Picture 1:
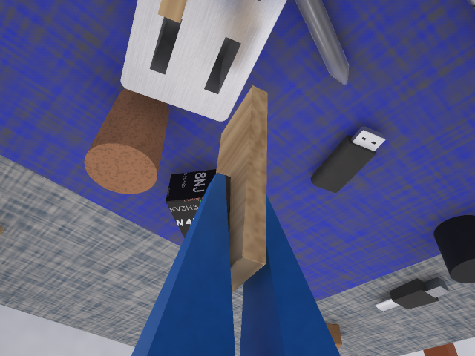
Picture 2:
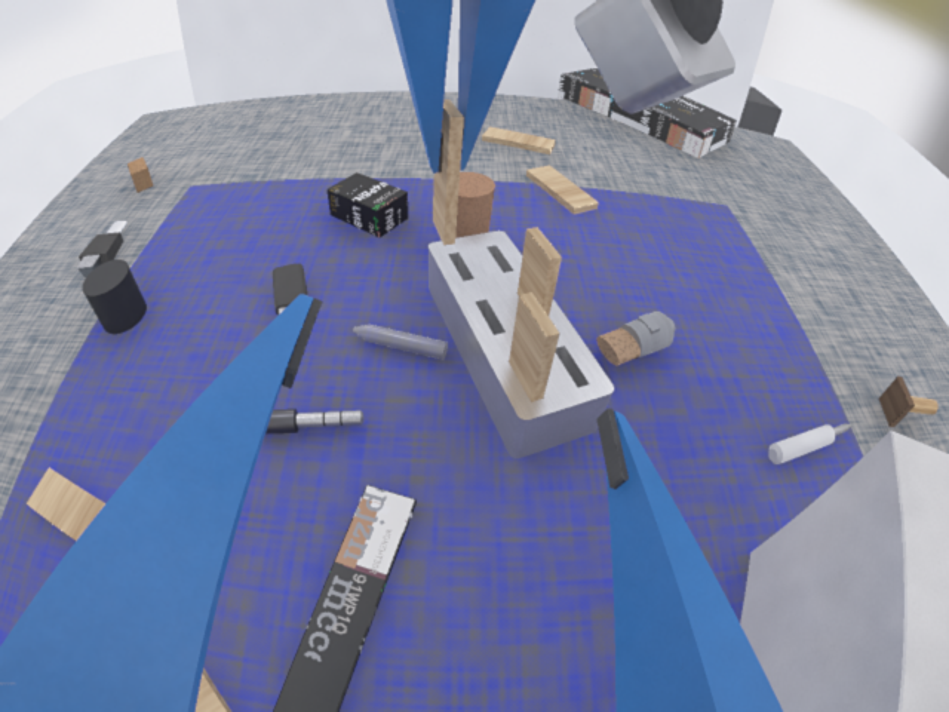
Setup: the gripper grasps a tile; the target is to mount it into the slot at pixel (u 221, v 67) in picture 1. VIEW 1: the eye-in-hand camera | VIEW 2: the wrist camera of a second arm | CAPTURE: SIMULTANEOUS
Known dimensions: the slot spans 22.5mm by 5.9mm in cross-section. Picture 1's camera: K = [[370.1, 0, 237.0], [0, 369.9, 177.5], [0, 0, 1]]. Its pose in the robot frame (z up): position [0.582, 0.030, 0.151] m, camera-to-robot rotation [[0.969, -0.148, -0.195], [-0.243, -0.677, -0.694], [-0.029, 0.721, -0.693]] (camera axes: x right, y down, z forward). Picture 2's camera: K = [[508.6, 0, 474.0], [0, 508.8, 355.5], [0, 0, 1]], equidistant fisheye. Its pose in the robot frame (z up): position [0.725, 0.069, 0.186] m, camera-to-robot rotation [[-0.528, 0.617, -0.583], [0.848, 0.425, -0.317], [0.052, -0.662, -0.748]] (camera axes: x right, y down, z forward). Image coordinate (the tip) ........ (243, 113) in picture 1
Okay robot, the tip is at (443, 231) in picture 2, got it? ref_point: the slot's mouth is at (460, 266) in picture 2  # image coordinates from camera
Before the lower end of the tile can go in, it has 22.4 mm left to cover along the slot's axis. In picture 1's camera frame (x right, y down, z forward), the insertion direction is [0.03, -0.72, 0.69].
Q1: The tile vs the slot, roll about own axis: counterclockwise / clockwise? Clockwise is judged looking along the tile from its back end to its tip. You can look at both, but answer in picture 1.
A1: Clockwise
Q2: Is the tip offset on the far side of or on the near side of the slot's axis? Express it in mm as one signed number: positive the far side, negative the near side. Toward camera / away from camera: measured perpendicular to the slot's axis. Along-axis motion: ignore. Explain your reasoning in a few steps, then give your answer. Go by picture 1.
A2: Picture 1: tip at (243, 113), slot at (221, 67)
Picture 2: tip at (443, 231), slot at (460, 266)
Let g be the gap along the axis, d the offset away from picture 1's camera, and s the offset to the right in picture 1
s ≈ 8.6 mm
In picture 1 it looks 13.6 mm out along the axis: 0.5 g + 0.87 d - 0.05 s = 13.6
In picture 2 it looks 15.7 mm out along the axis: 0.78 g + 0.47 d - 0.4 s = 15.7
Solving: g = 22.7 mm, d = 3.1 mm
=> 3.1
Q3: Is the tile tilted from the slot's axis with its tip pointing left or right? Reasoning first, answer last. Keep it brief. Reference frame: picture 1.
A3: Tip at (243, 113)
50 mm back along its center line: (232, 241)
If it were straight, that would be at (239, 241)
The difference has a component of 7.0 px left
At about 4.25 px/mm, that's 7.0 / 4.25 = 1.6 mm
Its back end leans asin(1.6 / 50) = 2° that way, so its tip points right
=> Right
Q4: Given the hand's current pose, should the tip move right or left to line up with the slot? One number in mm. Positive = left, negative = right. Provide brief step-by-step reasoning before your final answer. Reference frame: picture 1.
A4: Tip at (243, 113), slot at (221, 67)
Gap along the axis ≈ 22.4 mm
Pushed straight in, it lands at (244, 77)
Its miss has a component of 23.5 px right
Scale that way ≈ 2.73 px/mm
Offset = 23.5 / 2.73 = 8.6 mm
=> 8.6
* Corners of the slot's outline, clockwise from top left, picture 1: (225, 36), (241, 43), (218, 94), (203, 89)
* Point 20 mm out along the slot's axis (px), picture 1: (218, 98)
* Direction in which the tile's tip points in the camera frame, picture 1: [0.06, -0.72, 0.69]
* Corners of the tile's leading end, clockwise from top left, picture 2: (432, 220), (443, 218), (455, 244), (443, 245)
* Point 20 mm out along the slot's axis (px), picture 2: (462, 233)
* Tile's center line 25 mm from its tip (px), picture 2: (445, 184)
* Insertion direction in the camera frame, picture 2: [-0.05, 0.66, 0.75]
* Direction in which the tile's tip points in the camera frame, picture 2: [-0.08, 0.68, 0.73]
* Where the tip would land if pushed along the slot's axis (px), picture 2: (442, 269)
